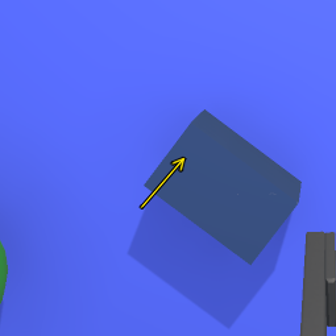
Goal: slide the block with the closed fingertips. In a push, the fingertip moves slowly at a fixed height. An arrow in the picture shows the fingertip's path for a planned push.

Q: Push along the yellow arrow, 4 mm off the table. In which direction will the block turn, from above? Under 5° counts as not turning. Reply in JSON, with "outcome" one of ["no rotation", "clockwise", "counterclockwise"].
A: {"outcome": "clockwise"}
